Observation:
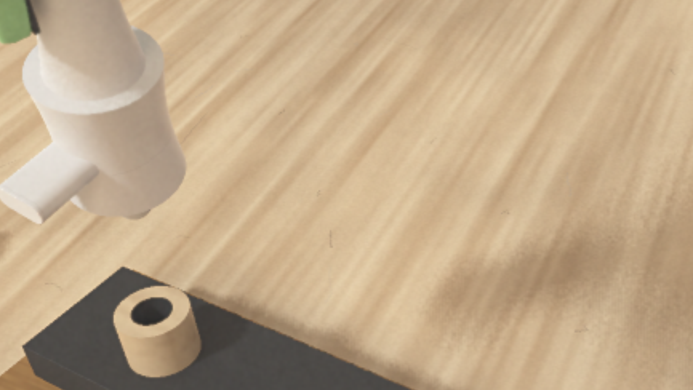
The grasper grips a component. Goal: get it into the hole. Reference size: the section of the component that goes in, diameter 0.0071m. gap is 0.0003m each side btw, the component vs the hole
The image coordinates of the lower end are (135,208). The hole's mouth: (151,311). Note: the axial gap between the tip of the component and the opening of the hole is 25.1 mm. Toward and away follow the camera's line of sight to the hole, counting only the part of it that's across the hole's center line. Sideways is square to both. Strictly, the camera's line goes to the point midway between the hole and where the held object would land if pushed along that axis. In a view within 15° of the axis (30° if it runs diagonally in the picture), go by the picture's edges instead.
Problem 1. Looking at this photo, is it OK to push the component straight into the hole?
No. Tilt the component's upper end 13.8° away from the camera, pivoting on its lower end. Shift the component 2.7 mm left and 3.5 mm away from the camera. Then push it straight in.
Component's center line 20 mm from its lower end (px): (109,120)
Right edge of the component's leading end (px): (150,204)
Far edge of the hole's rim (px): (147,298)
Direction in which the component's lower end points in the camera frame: [-0.06, 0.60, 0.80]
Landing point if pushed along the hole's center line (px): (170,318)
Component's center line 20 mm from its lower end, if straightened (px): (102,102)
